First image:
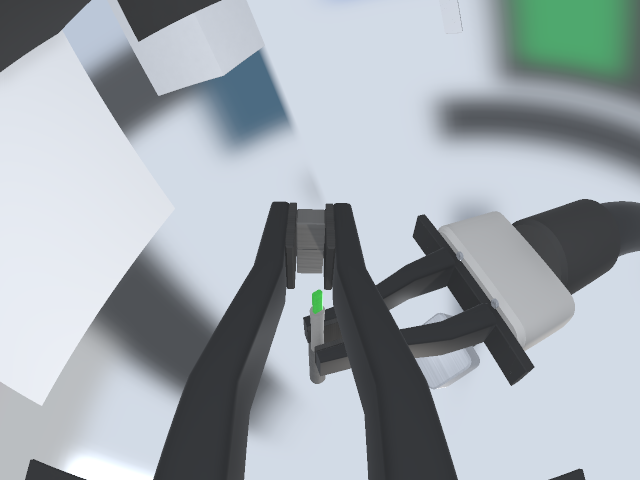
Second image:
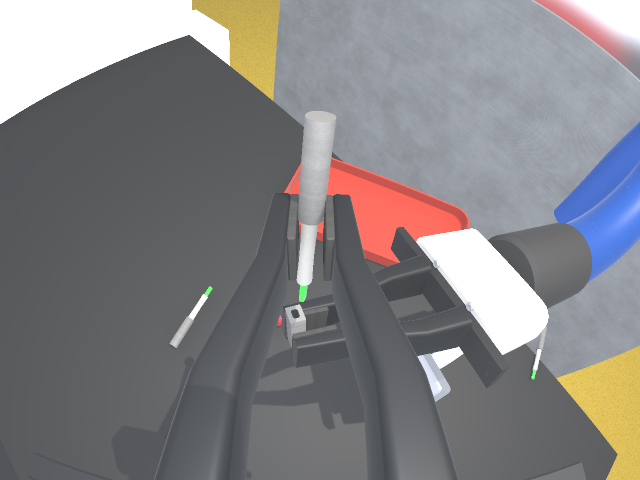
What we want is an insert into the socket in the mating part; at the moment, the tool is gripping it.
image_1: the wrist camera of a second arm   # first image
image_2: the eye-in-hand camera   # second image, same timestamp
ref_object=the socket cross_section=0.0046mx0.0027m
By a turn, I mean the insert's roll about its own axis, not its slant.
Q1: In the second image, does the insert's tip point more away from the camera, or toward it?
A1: away
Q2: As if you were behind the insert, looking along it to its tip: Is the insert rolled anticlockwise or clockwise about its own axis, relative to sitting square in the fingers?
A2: clockwise
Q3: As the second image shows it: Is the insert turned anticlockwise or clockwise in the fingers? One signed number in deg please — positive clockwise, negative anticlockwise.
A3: 18
